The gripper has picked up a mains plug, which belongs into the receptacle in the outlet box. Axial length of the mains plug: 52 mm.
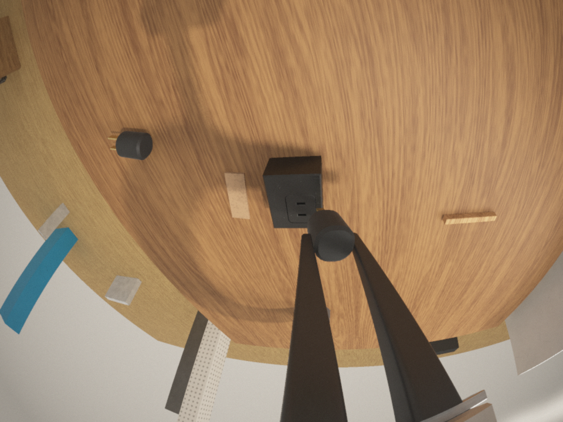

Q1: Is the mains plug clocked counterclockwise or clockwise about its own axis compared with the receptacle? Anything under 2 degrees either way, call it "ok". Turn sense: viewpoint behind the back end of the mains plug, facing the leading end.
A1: Clockwise
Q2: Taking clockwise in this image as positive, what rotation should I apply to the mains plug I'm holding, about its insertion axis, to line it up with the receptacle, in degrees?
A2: -8°
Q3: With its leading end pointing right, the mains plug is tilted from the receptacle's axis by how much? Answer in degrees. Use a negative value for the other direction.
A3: -11
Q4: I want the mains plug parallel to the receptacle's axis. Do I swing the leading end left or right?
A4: Right
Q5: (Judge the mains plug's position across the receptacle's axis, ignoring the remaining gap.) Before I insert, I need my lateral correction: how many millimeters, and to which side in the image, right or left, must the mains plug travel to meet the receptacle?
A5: 15 mm, left
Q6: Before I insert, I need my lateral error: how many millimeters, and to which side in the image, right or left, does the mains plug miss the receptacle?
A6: 15 mm, right
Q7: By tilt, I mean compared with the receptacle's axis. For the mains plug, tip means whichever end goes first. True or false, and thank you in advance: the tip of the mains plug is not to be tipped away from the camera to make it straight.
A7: True
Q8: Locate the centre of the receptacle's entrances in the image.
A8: (301, 209)
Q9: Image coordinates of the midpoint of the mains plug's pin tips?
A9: (319, 216)
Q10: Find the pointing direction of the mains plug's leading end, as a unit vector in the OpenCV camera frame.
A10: [-0.06, -0.34, 0.94]
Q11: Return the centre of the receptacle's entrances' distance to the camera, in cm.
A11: 20.2 cm
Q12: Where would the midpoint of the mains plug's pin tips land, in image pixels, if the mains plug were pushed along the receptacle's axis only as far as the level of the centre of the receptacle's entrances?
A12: (319, 210)
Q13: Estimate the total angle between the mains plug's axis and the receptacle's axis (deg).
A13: 24
